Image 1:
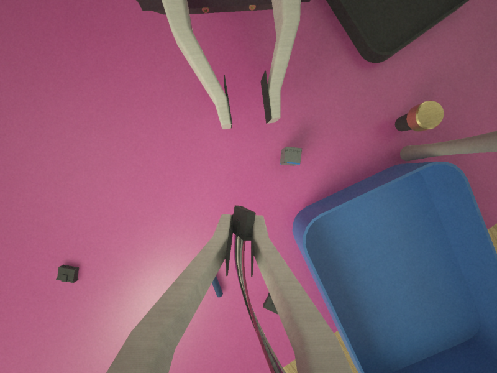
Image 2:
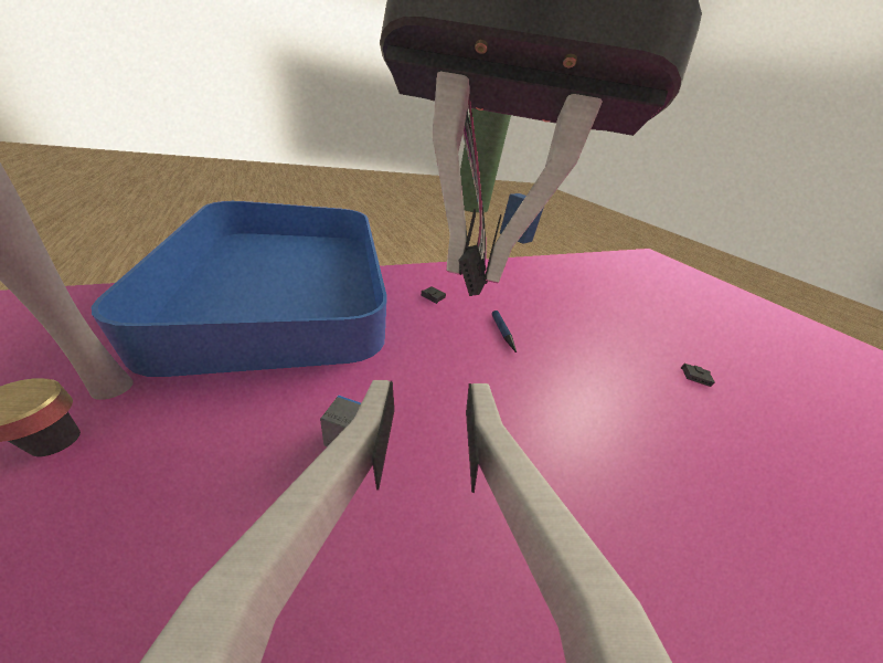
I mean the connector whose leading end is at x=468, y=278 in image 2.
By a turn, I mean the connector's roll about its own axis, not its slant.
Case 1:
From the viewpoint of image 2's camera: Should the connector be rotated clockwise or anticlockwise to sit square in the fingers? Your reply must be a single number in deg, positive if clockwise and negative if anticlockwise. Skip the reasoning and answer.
27.9
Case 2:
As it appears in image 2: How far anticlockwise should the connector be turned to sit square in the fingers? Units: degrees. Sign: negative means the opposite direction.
-27.9
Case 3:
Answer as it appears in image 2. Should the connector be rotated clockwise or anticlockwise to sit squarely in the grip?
Clockwise
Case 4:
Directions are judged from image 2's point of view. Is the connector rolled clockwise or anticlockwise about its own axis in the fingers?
Anticlockwise
